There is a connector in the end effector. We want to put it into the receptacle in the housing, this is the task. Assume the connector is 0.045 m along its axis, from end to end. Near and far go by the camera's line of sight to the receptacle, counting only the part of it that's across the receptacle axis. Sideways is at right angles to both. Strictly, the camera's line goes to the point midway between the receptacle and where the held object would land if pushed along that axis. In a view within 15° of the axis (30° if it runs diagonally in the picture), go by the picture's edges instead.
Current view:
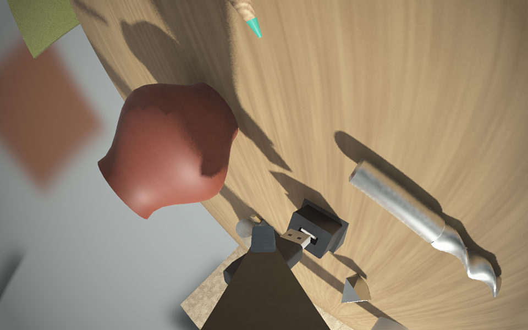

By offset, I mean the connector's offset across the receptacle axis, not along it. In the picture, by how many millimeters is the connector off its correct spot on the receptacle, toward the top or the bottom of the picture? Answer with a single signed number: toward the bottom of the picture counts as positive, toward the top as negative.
-2.4 mm
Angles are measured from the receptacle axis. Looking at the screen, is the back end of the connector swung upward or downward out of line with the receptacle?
downward
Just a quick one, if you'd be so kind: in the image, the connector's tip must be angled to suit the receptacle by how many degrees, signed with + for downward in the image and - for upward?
+3°
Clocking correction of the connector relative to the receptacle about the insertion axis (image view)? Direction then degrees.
CW 16 deg
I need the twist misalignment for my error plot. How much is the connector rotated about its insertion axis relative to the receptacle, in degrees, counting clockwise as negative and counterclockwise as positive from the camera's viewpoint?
16°
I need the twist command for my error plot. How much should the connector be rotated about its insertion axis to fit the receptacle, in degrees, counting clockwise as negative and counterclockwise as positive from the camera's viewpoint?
-16°
